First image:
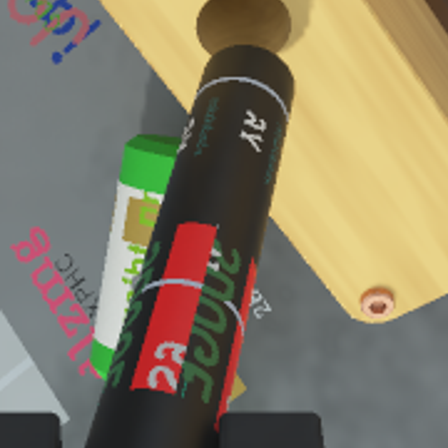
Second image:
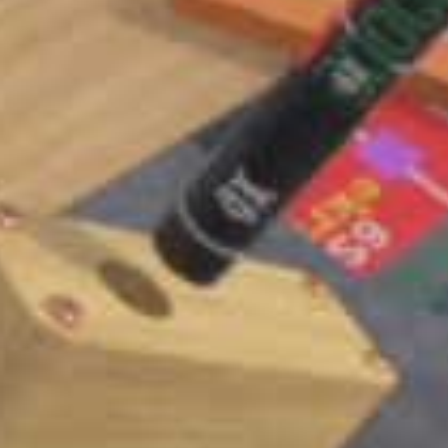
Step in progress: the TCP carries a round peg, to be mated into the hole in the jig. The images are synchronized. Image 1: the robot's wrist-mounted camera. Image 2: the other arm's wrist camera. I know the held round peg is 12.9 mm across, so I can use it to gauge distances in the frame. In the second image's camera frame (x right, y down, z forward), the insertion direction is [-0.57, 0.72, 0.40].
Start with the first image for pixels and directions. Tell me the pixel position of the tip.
x=248, y=83
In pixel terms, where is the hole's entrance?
x=243, y=26
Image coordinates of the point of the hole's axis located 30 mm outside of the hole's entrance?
x=256, y=158
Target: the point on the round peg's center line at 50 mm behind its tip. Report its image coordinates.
x=177, y=352
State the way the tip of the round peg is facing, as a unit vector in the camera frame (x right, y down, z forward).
[0.20, -0.48, 0.86]
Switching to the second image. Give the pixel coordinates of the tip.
x=186, y=254
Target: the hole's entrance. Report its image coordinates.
x=135, y=289
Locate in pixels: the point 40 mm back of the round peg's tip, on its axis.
x=350, y=67
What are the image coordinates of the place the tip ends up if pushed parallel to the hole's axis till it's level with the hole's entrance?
x=154, y=298
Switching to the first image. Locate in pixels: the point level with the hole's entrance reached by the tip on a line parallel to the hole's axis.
x=244, y=46
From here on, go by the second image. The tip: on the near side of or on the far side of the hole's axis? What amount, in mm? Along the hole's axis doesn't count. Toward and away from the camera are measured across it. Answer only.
far side, 1.3 mm
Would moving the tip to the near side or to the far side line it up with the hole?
near side
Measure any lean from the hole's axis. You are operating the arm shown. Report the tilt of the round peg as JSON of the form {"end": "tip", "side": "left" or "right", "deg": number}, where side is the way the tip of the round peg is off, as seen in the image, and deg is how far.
{"end": "tip", "side": "left", "deg": 4}
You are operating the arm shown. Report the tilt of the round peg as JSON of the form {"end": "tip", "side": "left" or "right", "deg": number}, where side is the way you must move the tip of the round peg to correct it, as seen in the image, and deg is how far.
{"end": "tip", "side": "right", "deg": 4}
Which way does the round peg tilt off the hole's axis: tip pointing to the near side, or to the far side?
far side
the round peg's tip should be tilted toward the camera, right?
yes
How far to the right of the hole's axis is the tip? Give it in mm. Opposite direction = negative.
+3.2
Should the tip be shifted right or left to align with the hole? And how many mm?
left, 3.2 mm
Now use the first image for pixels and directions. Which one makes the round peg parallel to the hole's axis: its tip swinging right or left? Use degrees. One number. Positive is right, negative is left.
-12
